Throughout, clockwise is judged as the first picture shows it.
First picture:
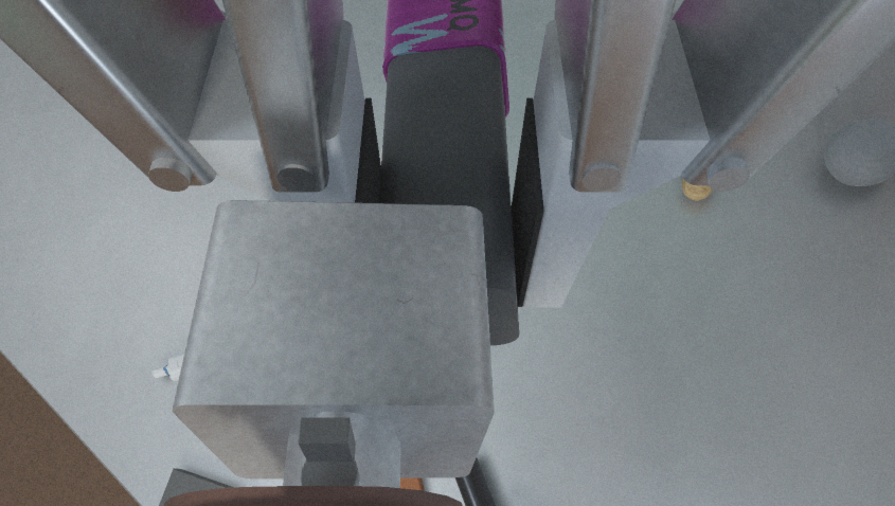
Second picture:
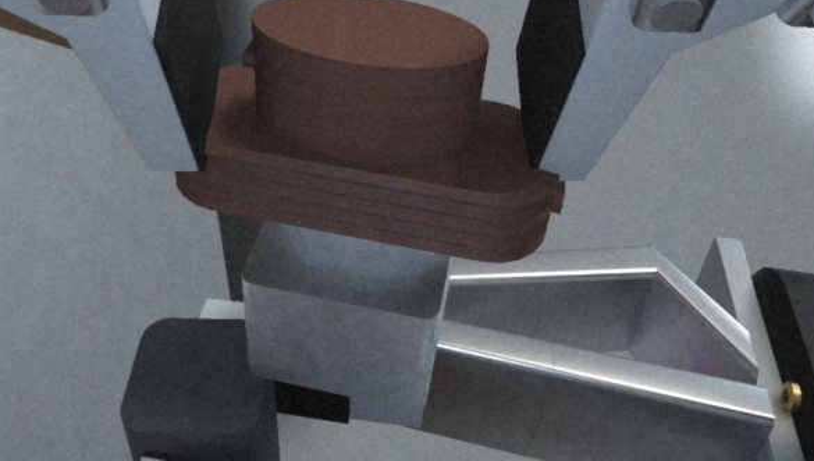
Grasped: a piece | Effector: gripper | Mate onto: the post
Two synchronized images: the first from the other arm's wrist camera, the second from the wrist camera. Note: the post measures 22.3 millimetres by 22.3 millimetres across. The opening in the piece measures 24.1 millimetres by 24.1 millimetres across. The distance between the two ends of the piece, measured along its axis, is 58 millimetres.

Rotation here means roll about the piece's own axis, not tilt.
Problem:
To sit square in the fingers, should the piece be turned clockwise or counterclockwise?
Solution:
counterclockwise
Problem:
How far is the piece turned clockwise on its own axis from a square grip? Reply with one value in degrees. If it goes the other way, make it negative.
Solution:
12
